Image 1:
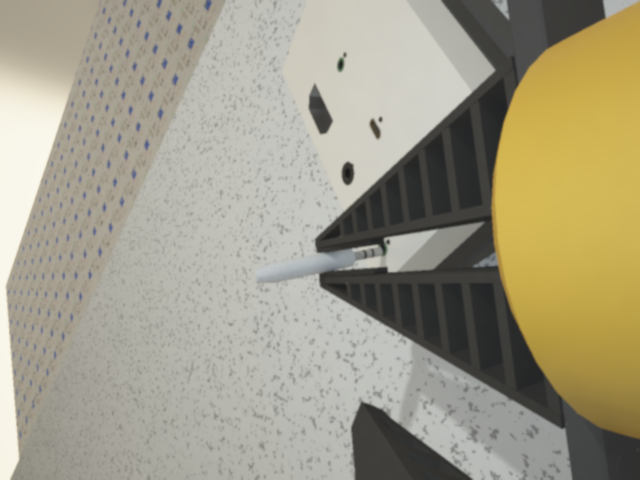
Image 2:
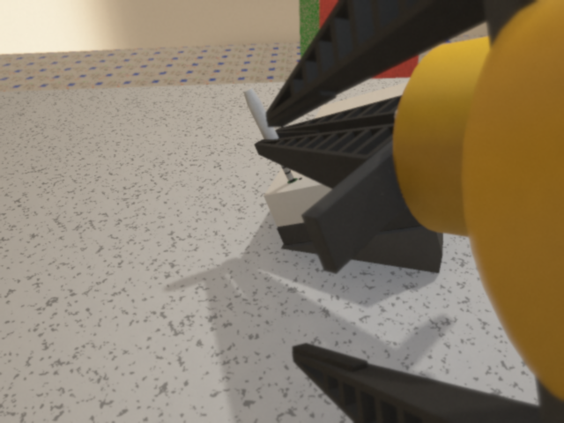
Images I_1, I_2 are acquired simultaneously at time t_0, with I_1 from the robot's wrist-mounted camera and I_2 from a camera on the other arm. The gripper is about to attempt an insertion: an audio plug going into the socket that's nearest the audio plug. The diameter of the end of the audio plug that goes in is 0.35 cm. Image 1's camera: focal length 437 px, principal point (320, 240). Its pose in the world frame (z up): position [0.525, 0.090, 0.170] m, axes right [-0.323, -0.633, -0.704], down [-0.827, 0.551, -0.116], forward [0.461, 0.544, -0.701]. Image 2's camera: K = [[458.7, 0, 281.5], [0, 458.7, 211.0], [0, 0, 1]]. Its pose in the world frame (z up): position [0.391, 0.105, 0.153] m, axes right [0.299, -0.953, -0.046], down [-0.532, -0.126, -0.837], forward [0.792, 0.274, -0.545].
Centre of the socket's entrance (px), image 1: (382, 248)
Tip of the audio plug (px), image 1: (380, 251)
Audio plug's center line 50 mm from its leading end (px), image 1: (257, 275)
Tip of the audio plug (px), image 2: (291, 179)
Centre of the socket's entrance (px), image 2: (292, 180)
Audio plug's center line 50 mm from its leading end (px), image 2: (248, 91)
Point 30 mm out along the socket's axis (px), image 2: (271, 128)
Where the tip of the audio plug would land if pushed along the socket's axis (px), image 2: (292, 181)
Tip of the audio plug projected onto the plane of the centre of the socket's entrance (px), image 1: (383, 250)
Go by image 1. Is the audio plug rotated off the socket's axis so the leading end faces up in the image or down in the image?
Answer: Up
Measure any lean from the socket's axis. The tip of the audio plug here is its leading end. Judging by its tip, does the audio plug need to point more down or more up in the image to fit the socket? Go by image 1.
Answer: down
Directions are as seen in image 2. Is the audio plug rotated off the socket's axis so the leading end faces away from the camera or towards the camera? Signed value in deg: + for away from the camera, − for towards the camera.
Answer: 3
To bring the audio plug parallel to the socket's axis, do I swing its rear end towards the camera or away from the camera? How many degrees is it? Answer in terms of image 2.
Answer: Away, 3 deg
